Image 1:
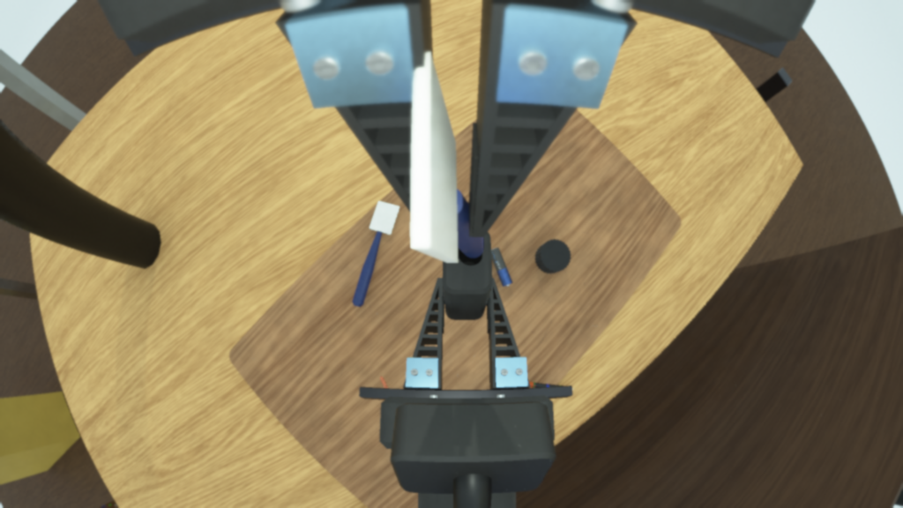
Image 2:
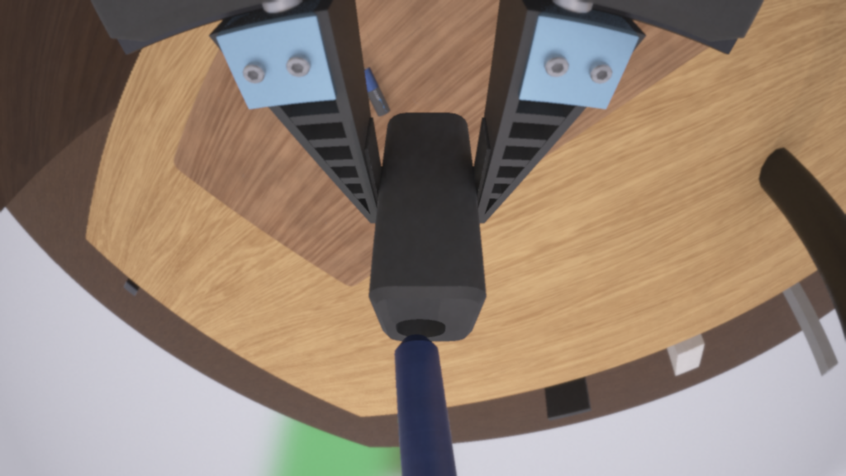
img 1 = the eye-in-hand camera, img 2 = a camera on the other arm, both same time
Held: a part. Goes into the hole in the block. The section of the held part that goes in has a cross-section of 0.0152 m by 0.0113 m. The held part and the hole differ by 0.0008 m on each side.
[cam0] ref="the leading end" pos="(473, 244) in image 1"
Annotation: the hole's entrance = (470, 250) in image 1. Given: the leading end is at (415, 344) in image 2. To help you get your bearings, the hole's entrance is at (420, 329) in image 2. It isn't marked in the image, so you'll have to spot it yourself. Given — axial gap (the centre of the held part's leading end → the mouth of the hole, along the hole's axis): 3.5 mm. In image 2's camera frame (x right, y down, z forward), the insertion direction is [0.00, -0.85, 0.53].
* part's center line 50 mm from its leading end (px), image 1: (466, 230)
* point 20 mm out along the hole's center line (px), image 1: (472, 233)
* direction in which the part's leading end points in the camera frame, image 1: [0.10, 0.07, 0.99]
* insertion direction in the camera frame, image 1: [0.00, 0.40, 0.92]
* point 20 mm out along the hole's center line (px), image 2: (420, 405)
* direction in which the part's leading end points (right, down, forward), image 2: [-0.10, -0.61, 0.78]
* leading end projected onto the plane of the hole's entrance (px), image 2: (415, 331)
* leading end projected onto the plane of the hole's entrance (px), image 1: (473, 246)
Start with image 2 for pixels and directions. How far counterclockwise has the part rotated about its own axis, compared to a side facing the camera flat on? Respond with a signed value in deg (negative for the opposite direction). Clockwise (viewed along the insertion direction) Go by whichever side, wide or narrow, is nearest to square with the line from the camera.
0
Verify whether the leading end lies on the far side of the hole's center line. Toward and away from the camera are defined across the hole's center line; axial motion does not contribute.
yes
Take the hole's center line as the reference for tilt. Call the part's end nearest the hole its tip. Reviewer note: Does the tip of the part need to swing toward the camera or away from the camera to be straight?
The tip needs to swing 20° toward the camera.
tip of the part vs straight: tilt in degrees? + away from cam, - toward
+20°
